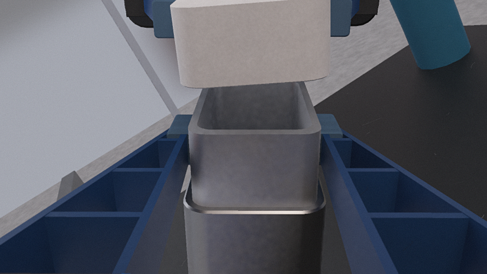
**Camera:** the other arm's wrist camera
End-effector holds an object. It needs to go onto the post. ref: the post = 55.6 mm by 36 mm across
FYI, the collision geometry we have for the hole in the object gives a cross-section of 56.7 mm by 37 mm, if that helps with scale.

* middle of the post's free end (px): x=254, y=101
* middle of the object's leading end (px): x=254, y=56
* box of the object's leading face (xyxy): [176, 33, 335, 90]
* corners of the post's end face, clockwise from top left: x=206, y=78, x=302, y=78, x=324, y=134, x=185, y=134
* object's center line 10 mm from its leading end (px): x=252, y=24
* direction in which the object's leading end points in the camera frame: [0.08, 0.91, 0.40]
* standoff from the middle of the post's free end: 13 mm
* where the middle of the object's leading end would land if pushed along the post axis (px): x=254, y=98
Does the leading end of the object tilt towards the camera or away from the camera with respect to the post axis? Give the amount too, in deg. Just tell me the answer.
1.4 deg away
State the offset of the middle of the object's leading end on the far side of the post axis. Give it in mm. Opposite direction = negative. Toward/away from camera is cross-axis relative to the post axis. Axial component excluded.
4
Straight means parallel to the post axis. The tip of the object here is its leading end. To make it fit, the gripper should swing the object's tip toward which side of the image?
Left
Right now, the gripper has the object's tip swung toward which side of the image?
Right
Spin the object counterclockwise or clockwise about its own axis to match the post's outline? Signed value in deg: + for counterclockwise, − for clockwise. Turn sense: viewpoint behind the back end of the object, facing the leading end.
-0.4
